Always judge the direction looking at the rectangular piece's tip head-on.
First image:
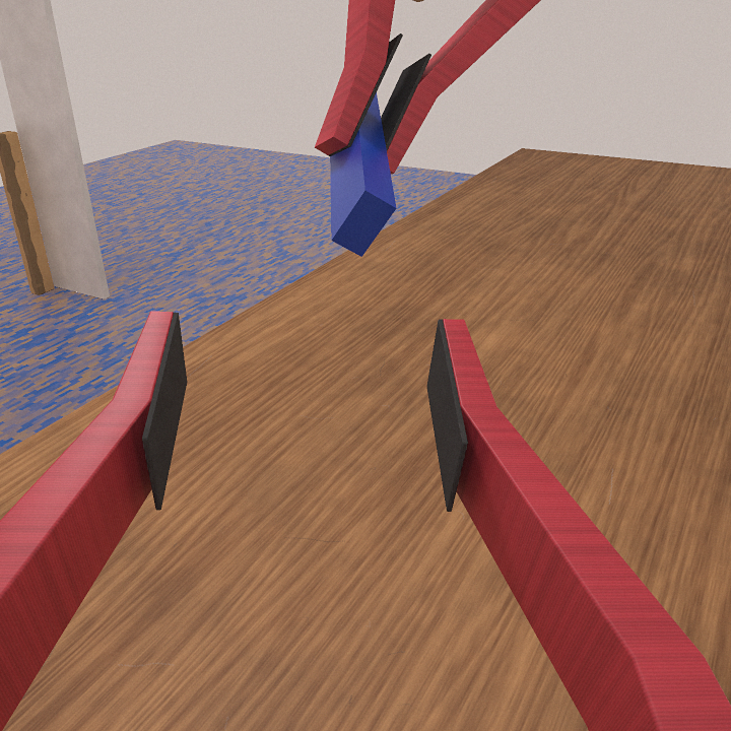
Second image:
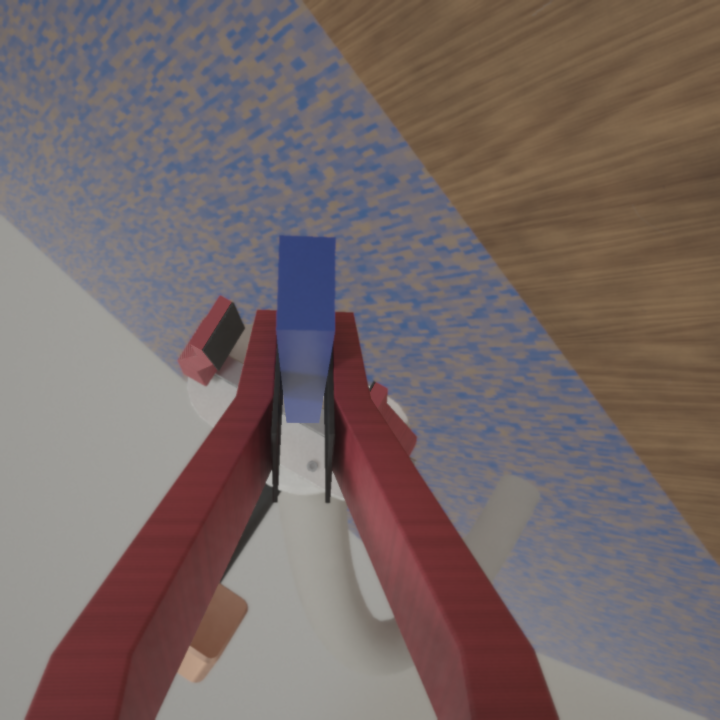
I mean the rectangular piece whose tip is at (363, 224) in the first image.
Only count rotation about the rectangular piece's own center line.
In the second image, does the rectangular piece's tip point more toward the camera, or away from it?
away
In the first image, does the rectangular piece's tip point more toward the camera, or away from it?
toward
